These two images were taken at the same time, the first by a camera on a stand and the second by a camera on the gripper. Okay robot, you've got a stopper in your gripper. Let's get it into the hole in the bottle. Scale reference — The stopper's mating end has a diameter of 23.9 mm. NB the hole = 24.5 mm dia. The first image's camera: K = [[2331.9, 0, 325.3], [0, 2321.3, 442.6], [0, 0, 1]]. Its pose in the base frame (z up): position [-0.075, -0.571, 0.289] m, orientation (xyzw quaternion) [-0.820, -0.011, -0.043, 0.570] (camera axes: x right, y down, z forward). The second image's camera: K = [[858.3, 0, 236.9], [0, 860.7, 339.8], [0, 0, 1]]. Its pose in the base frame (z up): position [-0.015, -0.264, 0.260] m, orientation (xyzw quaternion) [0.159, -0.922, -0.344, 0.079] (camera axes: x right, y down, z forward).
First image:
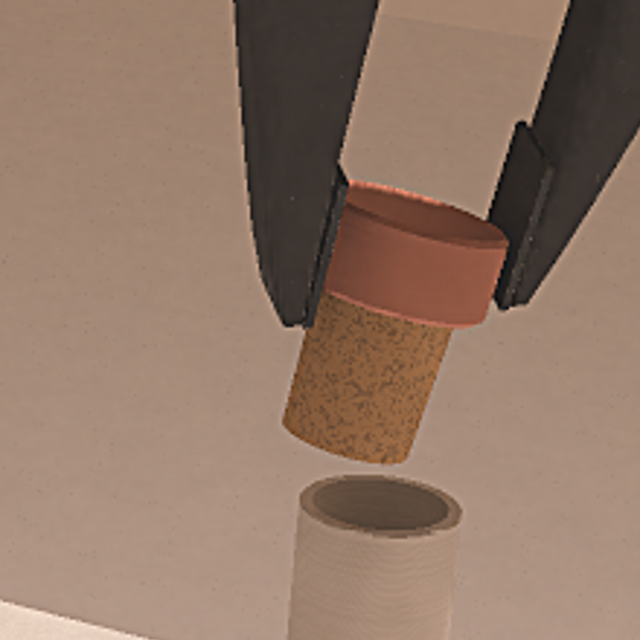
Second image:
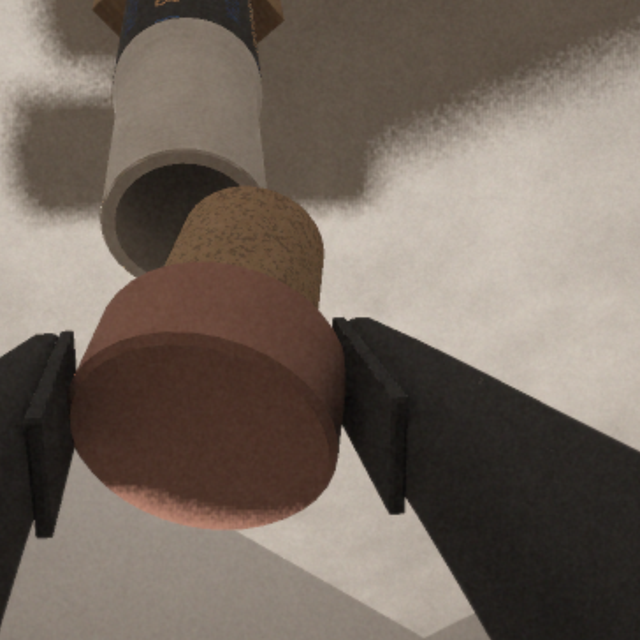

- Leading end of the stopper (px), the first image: x=345, y=438
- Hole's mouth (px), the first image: x=381, y=503
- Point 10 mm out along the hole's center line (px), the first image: x=386, y=451
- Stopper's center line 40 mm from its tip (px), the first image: x=412, y=220
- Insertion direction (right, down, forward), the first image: [-0.08, 0.93, 0.35]
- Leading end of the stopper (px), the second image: x=252, y=250
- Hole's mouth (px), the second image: x=185, y=226
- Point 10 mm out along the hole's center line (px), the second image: x=185, y=260
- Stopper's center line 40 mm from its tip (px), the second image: x=200, y=434
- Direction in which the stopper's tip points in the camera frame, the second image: [0.17, -0.64, 0.75]
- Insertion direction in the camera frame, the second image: [-0.04, -0.66, 0.75]
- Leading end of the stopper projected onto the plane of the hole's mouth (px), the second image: x=247, y=197
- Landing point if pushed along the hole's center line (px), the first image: x=337, y=519
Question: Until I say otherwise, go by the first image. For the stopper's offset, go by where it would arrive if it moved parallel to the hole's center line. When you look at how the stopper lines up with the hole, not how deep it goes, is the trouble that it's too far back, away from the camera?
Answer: No
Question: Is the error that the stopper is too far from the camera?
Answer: No
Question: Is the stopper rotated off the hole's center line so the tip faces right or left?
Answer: Left
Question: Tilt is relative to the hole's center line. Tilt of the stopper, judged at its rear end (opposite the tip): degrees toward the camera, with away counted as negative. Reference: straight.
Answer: -4.0°
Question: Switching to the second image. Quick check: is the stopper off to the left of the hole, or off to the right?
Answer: It's off to the right.
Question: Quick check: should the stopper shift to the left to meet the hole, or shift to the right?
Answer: It should shift to the left.
